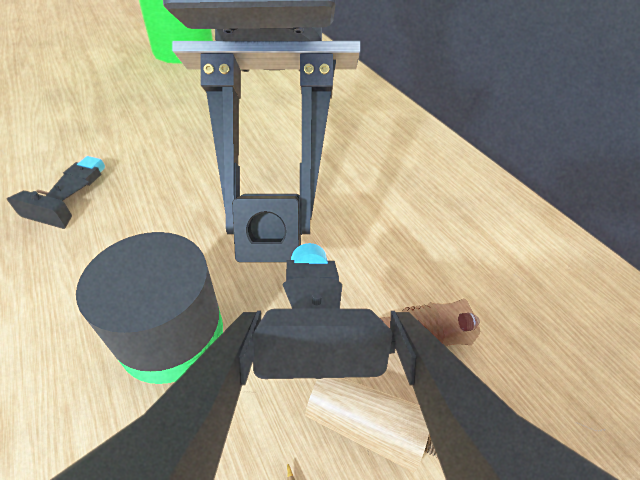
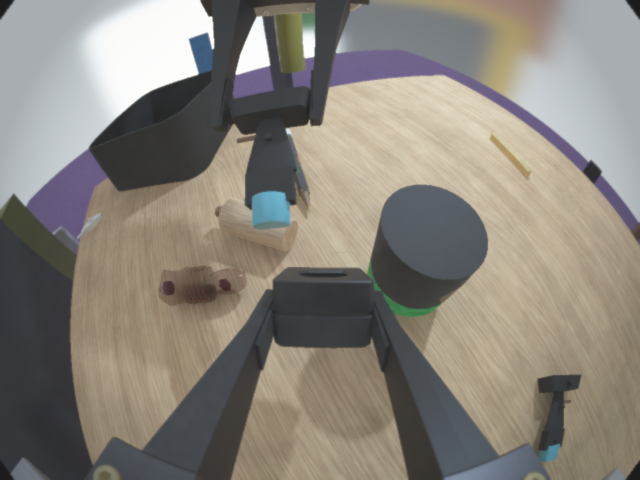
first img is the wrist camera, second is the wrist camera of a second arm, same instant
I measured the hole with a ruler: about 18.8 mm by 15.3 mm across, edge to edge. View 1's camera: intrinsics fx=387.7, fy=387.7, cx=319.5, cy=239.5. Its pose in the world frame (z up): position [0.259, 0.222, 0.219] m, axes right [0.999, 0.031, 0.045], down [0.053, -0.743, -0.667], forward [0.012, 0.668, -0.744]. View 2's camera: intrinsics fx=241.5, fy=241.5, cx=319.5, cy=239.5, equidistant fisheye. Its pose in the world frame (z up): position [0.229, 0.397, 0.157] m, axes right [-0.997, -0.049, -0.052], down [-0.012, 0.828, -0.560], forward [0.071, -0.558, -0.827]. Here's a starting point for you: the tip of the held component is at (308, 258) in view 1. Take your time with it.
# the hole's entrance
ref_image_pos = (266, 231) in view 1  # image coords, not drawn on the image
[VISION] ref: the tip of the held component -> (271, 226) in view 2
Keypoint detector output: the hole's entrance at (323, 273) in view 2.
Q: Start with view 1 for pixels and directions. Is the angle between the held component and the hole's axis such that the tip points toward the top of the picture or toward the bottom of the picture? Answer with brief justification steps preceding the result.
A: Tip at (308, 258)
50 mm back along its center line: (318, 321)
If it were straight, that would be at (304, 297)
The difference has a component of 24.7 px toward the bottom of the picture
At about 2.68 px/mm, that's 24.7 / 2.68 = 9.2 mm
Its back end leans asin(9.2 / 50) = 11° that way, so its tip points toward the top of the picture
Final answer: Up
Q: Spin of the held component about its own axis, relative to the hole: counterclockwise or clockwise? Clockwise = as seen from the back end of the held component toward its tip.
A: Clockwise
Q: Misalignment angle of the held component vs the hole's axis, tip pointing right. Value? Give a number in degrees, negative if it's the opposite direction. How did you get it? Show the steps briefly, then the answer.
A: Tip at (308, 258)
50 mm back along its center line: (318, 321)
If it were straight, that would be at (304, 297)
The difference has a component of 12.9 px right
At about 2.87 px/mm, that's 12.9 / 2.87 = 4.5 mm
Its back end leans asin(4.5 / 50) = 5° that way, so its tip points left
Final answer: -5
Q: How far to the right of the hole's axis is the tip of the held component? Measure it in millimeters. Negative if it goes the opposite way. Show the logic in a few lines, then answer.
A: Tip at (308, 258), hole at (266, 231)
Gap along the axis ≈ 18.0 mm
Pushed straight in, it lands at (309, 249)
Its miss has a component of 43.4 px right
Scale that way ≈ 1.95 px/mm
Offset = 43.4 / 1.95 = 22.3 mm
Final answer: 22.3
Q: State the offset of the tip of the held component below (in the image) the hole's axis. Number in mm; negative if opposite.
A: 9.4
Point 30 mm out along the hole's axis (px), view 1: (256, 245)
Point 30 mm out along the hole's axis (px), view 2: (324, 194)
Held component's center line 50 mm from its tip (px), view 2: (270, 128)
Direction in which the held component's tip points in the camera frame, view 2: [0.08, 0.98, -0.17]
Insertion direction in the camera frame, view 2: [-0.01, 1.00, 0.02]
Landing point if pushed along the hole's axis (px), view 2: (271, 268)
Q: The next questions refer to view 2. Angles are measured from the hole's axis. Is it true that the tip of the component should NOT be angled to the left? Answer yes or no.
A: no
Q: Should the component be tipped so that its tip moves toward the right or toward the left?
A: Its tip should move toward the left.
